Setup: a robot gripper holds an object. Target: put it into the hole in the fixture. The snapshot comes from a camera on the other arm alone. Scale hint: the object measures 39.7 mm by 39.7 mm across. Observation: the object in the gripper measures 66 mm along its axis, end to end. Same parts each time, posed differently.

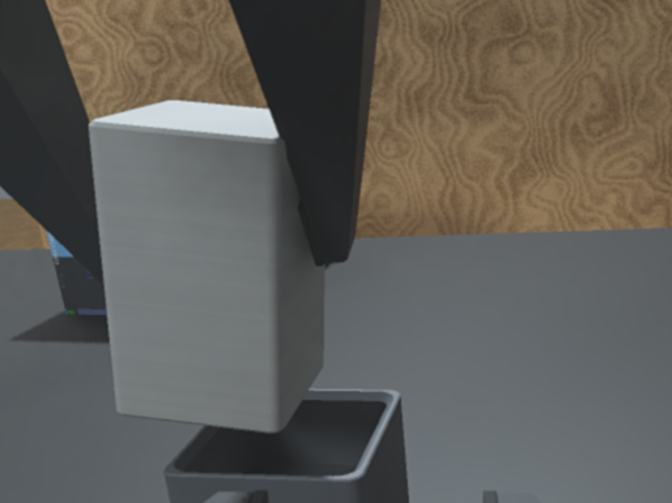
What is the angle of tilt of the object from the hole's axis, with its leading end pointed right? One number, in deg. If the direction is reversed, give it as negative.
-6.3

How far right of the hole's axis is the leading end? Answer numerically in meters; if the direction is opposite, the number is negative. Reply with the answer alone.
-0.0138

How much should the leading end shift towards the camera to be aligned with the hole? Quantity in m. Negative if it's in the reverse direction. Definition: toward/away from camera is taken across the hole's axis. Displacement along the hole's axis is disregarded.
0.0070

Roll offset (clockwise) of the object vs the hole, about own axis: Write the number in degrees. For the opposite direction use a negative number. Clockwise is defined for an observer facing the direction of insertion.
-1.6
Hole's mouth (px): (291, 428)

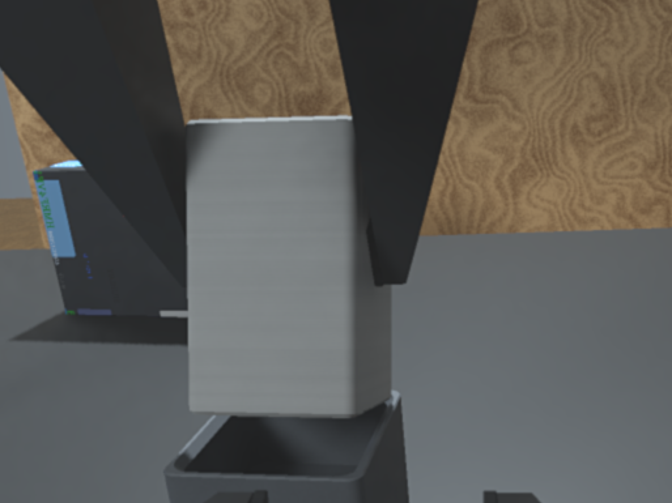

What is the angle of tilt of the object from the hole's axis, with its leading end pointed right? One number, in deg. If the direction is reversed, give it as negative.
-7.1

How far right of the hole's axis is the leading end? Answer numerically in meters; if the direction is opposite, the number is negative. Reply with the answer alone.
0.0023

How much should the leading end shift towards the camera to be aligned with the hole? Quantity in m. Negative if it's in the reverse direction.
-0.0016

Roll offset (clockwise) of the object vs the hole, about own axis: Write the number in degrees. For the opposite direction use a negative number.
-0.5
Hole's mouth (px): (291, 428)

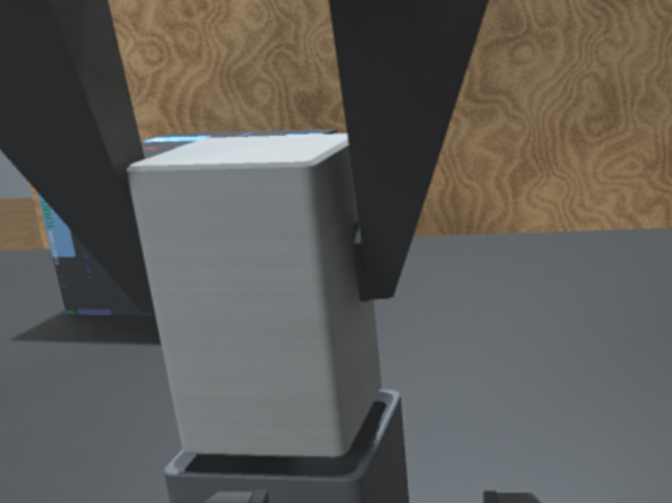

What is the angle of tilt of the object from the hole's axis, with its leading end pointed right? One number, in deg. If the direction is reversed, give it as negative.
0.2

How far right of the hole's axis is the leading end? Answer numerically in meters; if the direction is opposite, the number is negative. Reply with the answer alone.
-0.0002

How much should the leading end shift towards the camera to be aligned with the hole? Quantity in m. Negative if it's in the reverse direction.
-0.0003

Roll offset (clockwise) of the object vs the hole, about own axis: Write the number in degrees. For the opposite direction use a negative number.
0.0
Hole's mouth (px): (291, 428)

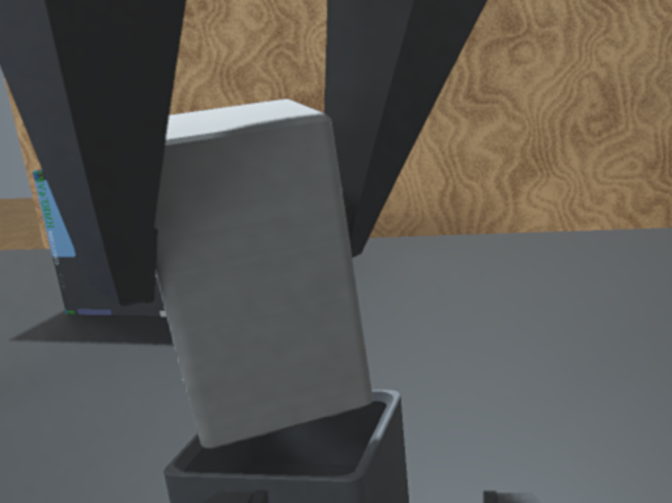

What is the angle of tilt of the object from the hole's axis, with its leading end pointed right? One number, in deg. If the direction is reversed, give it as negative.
3.0

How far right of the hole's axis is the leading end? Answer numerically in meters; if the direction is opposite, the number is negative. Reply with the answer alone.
-0.0027

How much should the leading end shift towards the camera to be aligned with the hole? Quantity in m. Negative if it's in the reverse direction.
-0.0005

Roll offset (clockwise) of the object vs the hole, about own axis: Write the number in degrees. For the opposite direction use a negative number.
-30.9
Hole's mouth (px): (291, 428)

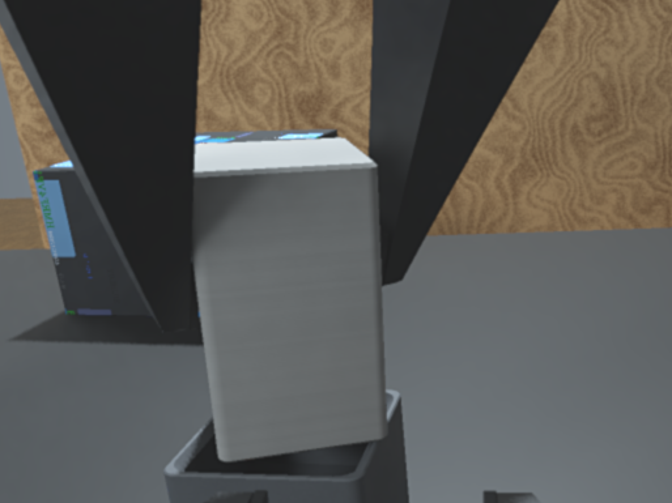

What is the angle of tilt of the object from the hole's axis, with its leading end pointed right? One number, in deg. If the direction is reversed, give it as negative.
-2.3

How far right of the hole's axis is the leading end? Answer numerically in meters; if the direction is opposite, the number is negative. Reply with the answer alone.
0.0017

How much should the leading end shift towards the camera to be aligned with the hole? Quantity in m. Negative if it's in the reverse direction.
0.0037

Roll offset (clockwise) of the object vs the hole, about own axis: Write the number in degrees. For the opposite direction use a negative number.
-24.9
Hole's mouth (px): (291, 428)

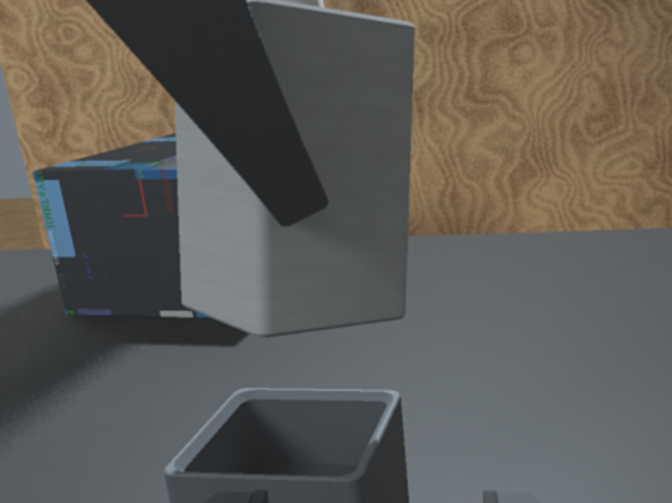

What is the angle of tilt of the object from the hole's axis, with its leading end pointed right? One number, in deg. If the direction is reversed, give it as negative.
-7.0

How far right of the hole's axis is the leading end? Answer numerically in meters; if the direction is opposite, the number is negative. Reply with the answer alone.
0.0041

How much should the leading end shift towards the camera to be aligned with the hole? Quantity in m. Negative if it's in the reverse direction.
0.0003
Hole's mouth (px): (291, 428)

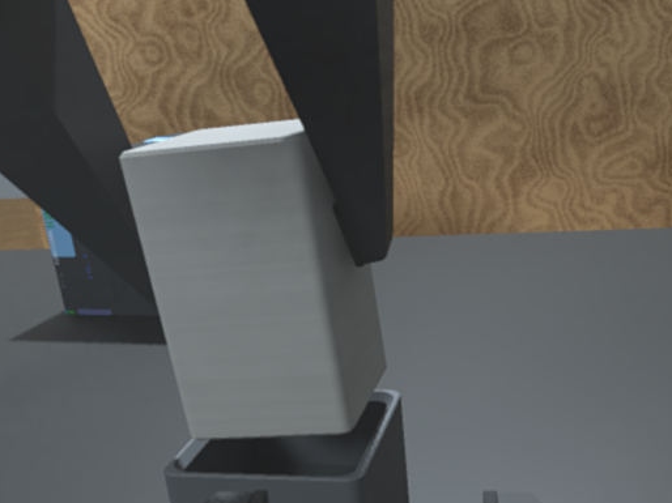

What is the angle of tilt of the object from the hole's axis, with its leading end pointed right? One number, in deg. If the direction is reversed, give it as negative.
3.5

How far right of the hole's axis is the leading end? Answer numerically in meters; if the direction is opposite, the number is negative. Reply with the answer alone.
0.0020

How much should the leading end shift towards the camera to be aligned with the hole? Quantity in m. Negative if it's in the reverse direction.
0.0015

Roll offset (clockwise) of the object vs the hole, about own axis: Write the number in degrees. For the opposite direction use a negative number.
0.0
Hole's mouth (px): (291, 428)

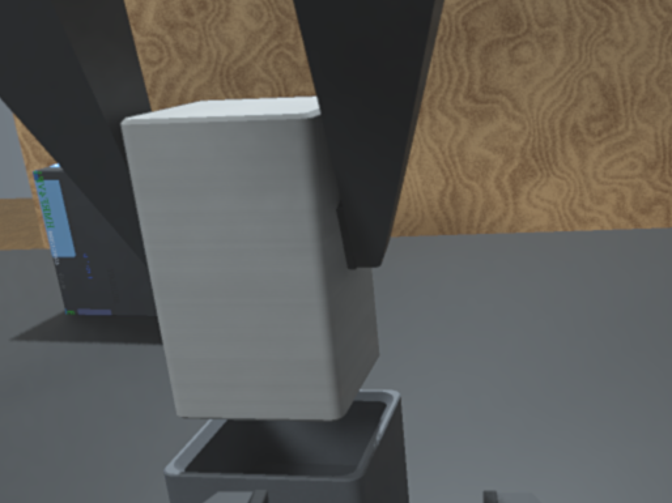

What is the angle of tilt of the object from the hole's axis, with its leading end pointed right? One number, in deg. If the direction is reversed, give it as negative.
0.0

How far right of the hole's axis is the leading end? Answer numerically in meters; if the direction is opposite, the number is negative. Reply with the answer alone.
0.0000

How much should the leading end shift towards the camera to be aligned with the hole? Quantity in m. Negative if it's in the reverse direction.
0.0000

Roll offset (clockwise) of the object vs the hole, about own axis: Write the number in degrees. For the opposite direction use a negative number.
0.0
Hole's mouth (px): (291, 428)
